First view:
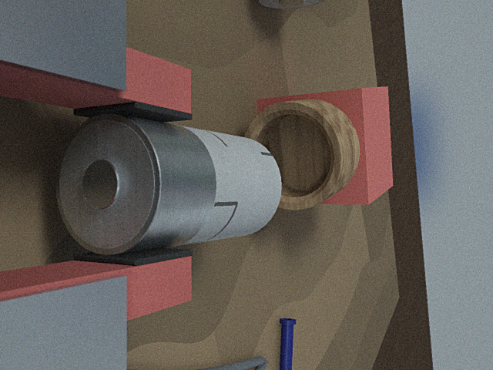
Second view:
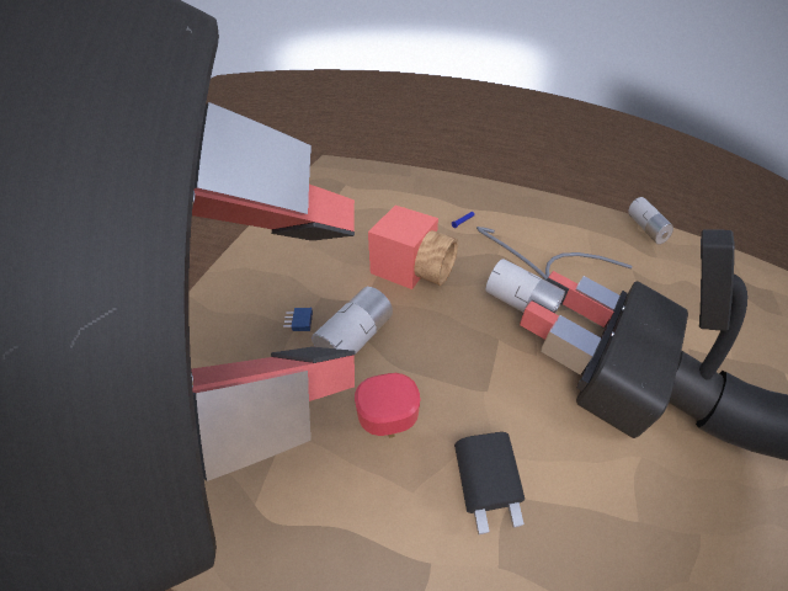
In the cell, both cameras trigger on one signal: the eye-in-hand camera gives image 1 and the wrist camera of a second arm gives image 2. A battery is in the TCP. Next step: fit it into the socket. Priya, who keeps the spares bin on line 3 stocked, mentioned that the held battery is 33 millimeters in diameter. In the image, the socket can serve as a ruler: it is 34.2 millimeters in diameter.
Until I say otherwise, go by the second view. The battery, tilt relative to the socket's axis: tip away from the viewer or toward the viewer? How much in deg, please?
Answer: 8° away
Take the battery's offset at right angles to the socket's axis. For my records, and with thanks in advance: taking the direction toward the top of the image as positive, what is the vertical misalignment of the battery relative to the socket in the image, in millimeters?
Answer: +2.6 mm
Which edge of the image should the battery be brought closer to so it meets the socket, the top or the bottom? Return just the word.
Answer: bottom
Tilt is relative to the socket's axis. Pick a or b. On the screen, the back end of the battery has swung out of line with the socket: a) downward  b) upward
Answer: a
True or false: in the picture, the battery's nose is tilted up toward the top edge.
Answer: True
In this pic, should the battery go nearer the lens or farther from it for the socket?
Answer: Nearer
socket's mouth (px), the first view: (289, 157)
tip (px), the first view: (237, 186)
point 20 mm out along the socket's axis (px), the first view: (267, 164)
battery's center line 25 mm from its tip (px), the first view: (194, 185)
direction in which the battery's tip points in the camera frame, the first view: [0.49, 0.01, 0.87]
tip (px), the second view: (495, 275)
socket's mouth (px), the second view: (449, 262)
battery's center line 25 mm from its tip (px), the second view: (519, 288)
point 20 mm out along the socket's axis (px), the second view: (469, 269)
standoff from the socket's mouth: 42.8 mm
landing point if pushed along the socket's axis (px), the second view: (450, 259)
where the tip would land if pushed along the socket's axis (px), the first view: (289, 167)
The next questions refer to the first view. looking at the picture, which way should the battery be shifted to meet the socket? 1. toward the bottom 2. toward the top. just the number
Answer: 2
